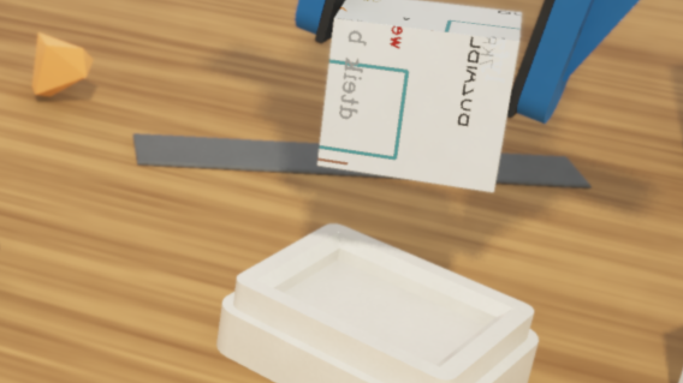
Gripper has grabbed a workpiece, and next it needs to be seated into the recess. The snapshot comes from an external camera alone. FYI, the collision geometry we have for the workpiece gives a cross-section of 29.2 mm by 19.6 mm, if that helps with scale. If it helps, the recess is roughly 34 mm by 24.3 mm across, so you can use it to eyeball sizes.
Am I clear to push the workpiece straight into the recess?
Not yet. Swing the workpiece's tail end 3 degrees to the right and 3 degrees toward the viewer, pivoting on its leading end. Roll it 23 degrees clockwise, as seen from its tail end. Then slide it straight in.
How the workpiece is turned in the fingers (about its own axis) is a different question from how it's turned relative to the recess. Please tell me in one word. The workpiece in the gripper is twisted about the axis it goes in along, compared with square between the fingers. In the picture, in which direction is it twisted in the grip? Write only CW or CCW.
CCW
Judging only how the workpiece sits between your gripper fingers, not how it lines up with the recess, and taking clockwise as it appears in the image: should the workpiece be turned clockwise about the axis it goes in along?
Yes
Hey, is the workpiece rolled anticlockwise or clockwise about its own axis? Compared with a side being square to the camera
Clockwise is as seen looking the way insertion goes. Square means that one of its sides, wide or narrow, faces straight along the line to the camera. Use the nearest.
clockwise
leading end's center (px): (409,159)
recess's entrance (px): (384,294)
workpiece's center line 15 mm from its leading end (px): (421,77)
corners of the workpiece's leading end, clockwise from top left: (334,129), (497,153), (493,192), (317,165)
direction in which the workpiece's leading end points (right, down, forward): [-0.05, 0.93, 0.37]
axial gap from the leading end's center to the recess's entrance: 27.9 mm
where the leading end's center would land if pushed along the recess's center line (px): (382,295)
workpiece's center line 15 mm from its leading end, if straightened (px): (425,79)
